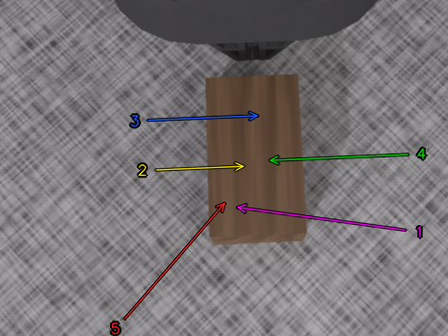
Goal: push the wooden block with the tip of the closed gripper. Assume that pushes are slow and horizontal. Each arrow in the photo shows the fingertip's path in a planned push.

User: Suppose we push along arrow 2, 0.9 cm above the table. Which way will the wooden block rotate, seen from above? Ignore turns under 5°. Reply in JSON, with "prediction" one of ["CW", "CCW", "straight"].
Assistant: {"prediction": "straight"}
